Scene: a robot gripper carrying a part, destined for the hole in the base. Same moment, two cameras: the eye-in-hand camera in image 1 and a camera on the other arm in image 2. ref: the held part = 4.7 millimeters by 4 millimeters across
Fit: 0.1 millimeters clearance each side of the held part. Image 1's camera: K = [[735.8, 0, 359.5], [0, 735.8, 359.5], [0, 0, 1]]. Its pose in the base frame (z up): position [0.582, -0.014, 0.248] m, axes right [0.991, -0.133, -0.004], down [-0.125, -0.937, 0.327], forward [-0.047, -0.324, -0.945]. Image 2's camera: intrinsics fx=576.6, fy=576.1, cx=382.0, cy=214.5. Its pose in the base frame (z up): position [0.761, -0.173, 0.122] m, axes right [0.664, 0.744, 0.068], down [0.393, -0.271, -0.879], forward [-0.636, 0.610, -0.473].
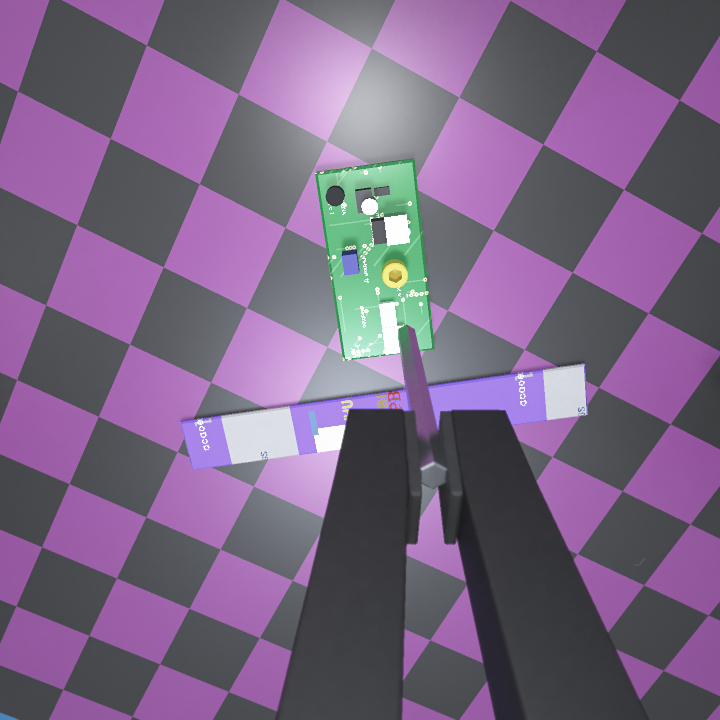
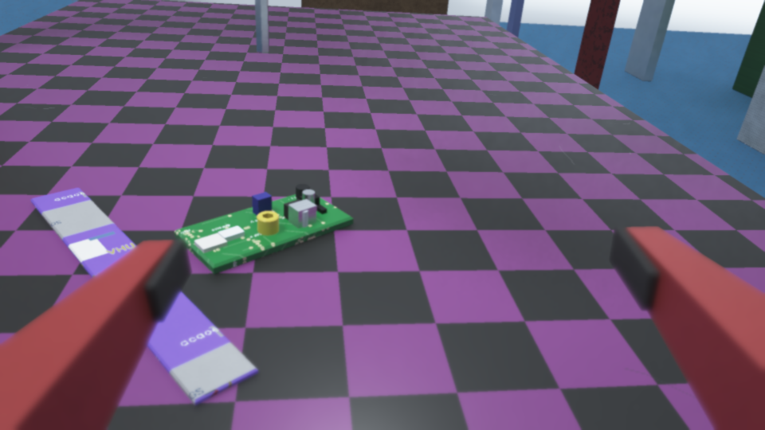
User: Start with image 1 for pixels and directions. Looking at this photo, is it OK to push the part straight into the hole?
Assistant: Not yet. Twist the part 8° counterclockwise, as seen from its back end. Then push it straight in.
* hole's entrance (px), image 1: (395, 275)
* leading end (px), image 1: (406, 333)
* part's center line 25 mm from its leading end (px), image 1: (412, 367)
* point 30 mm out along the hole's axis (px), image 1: (399, 298)
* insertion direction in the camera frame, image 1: [0.00, -0.33, 0.95]
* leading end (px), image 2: (263, 51)
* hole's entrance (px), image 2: (267, 215)
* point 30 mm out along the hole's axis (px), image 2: (265, 144)
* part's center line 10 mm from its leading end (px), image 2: (262, 21)
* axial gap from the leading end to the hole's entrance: 6.42 cm
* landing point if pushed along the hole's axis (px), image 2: (268, 215)
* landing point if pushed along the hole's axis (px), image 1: (395, 275)
